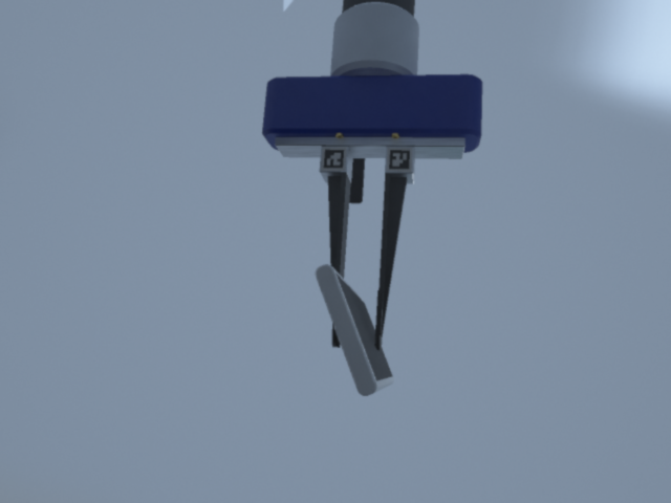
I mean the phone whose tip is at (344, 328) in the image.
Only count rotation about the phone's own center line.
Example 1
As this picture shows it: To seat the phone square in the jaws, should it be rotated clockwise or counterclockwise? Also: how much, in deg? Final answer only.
Clockwise, 24°
